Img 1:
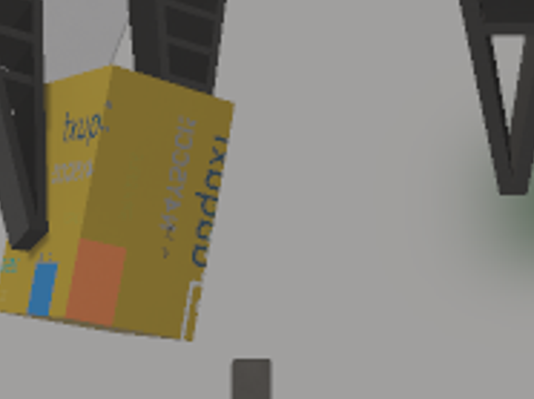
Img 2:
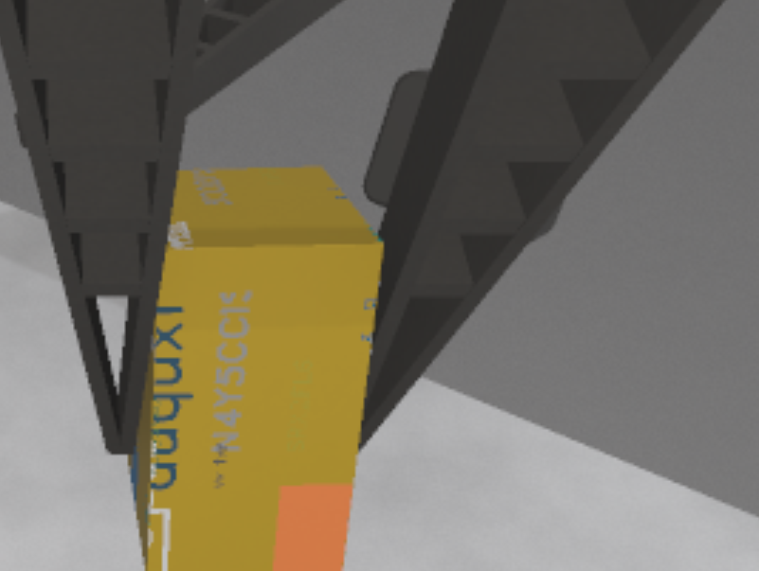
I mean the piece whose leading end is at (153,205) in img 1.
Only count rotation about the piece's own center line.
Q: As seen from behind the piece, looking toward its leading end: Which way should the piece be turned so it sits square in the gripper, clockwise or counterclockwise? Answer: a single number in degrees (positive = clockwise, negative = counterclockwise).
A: 1.7
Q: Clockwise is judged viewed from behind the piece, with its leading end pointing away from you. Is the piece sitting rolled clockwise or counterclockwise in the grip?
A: counterclockwise
